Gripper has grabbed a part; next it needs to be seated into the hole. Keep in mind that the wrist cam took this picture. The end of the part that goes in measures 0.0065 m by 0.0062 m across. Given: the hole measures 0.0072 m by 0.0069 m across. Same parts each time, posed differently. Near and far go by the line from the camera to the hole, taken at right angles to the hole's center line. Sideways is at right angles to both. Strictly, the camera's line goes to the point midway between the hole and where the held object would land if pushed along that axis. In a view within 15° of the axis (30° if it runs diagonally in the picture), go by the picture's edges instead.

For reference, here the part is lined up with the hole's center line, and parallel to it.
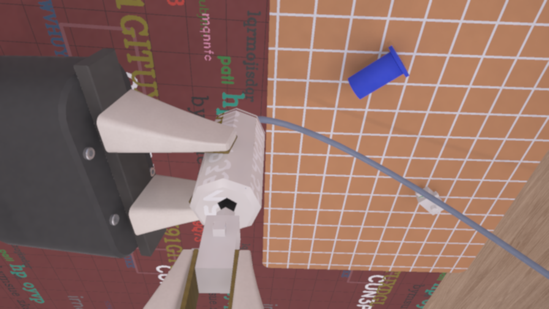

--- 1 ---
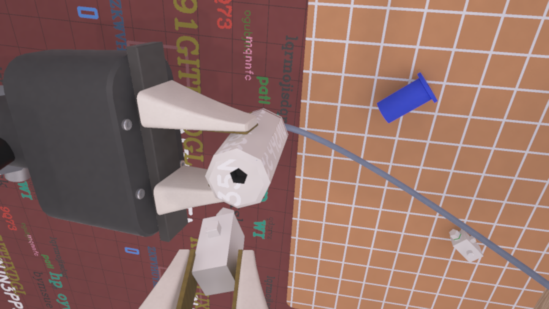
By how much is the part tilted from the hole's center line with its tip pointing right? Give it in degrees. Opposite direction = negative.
-13

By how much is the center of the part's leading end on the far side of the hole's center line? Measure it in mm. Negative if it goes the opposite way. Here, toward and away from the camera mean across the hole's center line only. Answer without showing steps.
5.7

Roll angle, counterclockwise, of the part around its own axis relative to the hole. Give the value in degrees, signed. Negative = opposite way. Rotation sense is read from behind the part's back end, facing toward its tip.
16

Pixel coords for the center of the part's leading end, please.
(226, 214)

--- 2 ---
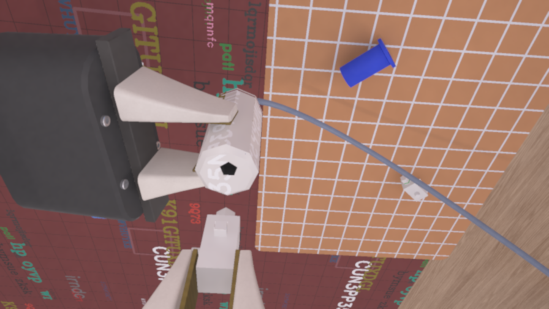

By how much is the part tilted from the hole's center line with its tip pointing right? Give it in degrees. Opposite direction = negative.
0

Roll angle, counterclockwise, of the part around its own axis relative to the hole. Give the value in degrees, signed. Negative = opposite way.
-1

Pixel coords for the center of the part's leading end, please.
(226, 214)

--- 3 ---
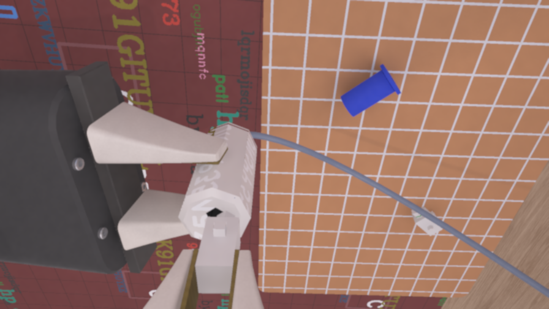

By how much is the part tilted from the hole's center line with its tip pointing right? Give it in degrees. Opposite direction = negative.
0

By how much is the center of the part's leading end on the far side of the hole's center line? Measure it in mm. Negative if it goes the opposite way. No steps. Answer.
-1.0

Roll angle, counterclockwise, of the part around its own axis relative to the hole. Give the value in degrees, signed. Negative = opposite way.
0

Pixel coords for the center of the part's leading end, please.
(226, 217)

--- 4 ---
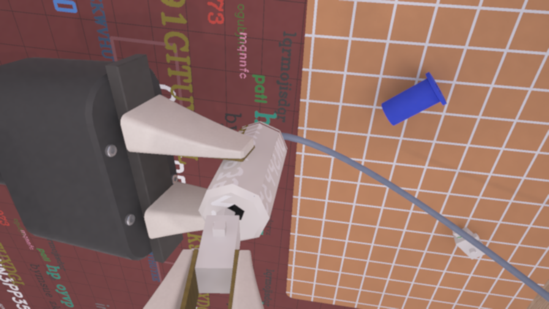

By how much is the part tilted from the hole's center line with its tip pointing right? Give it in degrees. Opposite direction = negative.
-10

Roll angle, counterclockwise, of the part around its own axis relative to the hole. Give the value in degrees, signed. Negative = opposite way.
0

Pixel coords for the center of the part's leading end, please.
(226, 214)
